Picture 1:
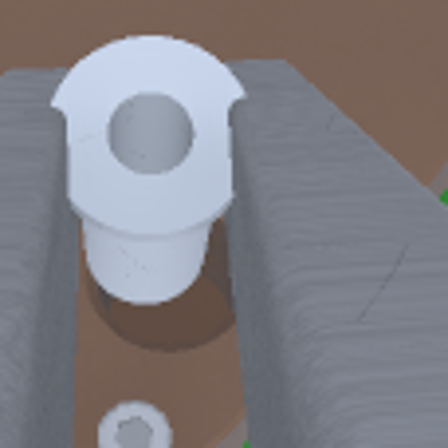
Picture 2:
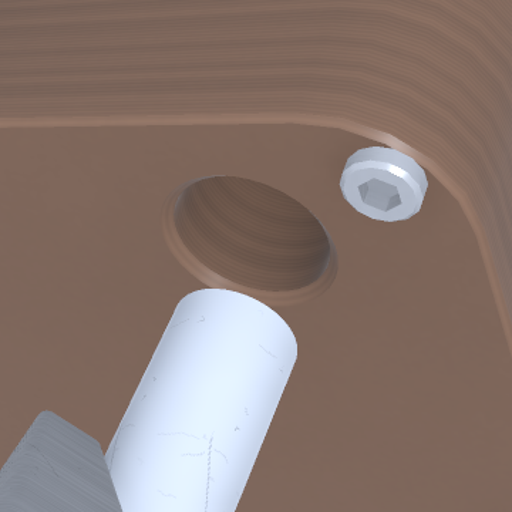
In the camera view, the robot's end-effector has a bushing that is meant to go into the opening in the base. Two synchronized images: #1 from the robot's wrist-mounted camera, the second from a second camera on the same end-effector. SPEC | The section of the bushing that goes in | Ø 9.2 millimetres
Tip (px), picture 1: (145, 245)
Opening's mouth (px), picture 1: (169, 269)
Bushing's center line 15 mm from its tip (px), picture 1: (147, 194)
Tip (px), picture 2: (235, 334)
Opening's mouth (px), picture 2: (247, 243)
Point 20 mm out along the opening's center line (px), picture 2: (154, 460)
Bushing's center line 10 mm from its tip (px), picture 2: (186, 443)
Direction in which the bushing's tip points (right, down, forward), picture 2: [0.39, -0.65, 0.66]
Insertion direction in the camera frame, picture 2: [0.37, -0.67, 0.64]
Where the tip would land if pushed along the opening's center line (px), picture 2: (267, 257)
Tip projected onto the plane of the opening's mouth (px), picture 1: (146, 268)
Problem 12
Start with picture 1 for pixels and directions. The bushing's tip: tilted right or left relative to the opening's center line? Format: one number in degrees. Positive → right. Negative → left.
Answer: -1
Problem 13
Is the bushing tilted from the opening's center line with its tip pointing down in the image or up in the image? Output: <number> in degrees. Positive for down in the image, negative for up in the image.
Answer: -1
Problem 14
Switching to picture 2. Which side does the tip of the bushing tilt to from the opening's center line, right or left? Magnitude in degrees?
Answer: Right, 1°
